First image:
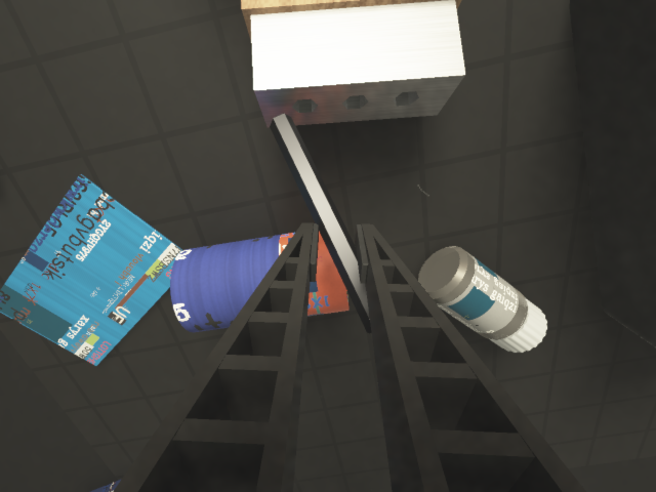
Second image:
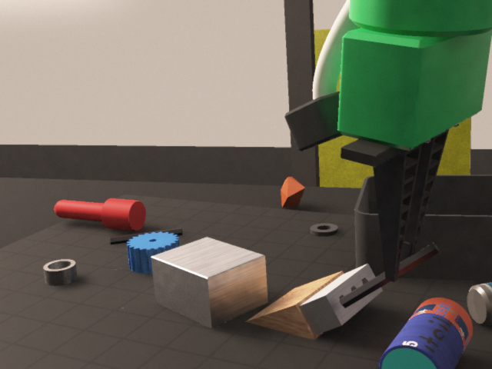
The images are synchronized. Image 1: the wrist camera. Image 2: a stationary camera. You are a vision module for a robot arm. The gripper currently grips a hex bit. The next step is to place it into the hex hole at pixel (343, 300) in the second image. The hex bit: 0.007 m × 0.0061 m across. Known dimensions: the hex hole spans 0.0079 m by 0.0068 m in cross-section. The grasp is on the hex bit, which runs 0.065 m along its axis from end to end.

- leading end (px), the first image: (279, 120)
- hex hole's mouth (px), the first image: (304, 106)
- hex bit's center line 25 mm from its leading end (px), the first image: (314, 192)
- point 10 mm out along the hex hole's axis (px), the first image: (307, 138)
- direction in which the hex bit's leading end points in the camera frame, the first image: [-0.41, -0.89, 0.21]
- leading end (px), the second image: (342, 303)
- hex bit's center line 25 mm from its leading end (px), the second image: (377, 282)
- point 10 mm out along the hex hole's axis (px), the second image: (356, 295)
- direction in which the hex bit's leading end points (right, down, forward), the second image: [-0.78, 0.55, 0.30]
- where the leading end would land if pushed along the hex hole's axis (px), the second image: (337, 305)
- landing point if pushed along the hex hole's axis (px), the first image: (279, 108)
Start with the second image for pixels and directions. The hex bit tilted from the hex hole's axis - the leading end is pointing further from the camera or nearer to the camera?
nearer
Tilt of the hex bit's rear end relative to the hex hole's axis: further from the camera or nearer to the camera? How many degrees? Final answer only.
further, 19.7 deg
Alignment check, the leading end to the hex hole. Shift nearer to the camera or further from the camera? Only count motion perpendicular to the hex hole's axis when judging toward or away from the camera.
further
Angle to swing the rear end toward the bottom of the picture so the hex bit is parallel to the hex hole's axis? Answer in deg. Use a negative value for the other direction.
+8.6
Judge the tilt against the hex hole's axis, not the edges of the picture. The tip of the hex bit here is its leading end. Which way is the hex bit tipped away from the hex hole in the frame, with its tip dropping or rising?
dropping
